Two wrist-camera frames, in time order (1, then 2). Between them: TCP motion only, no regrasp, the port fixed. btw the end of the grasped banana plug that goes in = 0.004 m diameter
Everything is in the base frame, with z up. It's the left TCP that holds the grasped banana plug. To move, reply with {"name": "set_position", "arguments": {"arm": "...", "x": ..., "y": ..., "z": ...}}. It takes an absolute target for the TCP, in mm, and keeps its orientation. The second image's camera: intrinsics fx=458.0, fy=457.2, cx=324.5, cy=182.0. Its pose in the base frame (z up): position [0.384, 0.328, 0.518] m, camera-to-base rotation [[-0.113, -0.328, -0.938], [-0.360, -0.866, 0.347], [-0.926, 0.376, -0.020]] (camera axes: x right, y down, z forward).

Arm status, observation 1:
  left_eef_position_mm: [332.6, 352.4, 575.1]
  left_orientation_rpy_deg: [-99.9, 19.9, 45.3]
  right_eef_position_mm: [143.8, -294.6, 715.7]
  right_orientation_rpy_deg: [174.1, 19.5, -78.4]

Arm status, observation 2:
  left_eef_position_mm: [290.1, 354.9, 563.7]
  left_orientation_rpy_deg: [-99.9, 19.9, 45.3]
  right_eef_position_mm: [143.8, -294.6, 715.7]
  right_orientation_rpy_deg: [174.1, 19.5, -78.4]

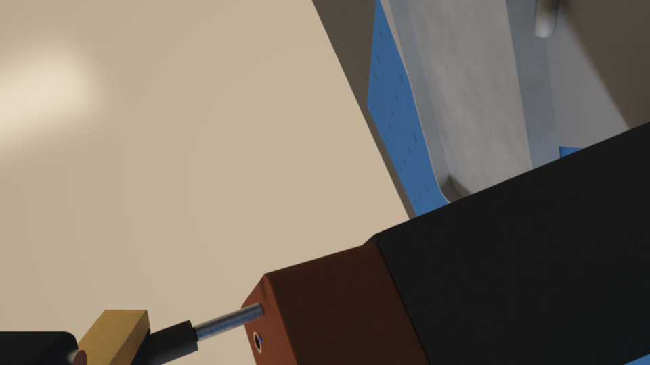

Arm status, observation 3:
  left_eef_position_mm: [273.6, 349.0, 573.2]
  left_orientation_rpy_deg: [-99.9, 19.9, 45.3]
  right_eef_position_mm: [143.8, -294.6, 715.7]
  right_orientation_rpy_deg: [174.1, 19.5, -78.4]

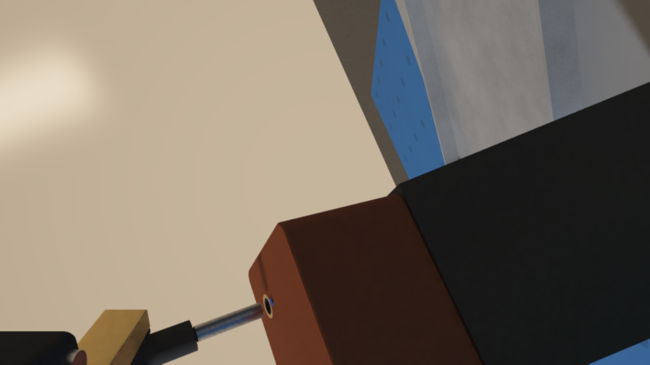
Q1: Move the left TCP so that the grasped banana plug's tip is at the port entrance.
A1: {"name": "set_position", "arguments": {"arm": "left", "x": 271.0, "y": 349.6, "z": 572.2}}

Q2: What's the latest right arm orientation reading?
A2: [174.1, 19.5, -78.4]

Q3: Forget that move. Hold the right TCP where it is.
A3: {"name": "set_position", "arguments": {"arm": "right", "x": 143.8, "y": -294.6, "z": 715.7}}

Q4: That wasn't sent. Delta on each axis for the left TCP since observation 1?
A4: [-59.0, -3.4, -1.9]
